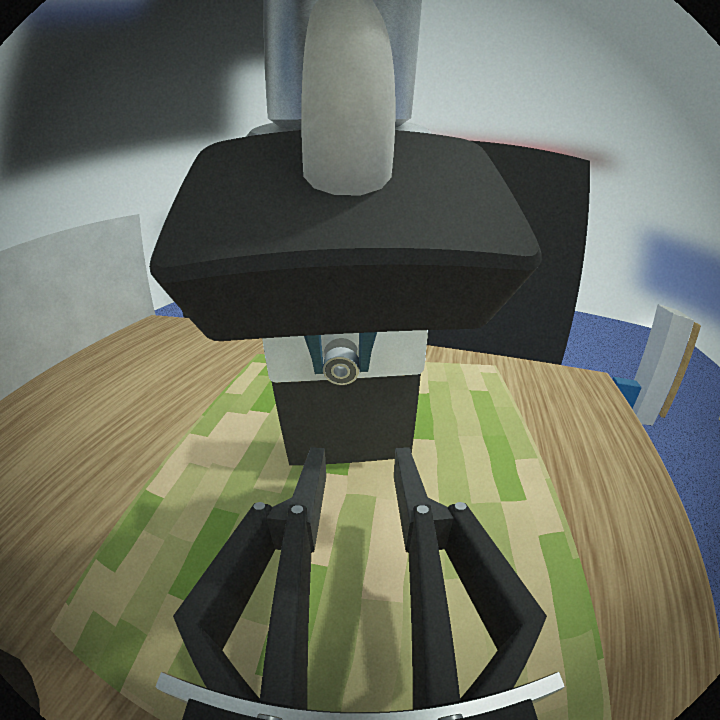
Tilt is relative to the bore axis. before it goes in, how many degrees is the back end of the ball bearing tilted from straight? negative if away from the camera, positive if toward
-10°

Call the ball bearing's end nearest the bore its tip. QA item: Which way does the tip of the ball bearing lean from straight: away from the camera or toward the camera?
The tip leans 10° toward the camera.

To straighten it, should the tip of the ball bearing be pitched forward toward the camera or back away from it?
The tip should be pitched back away from the camera.

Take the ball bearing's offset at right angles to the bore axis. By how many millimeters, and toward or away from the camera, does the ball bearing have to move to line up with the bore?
1.0 mm toward the camera.

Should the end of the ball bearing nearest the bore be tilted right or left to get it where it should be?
left

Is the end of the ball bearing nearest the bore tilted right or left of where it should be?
right
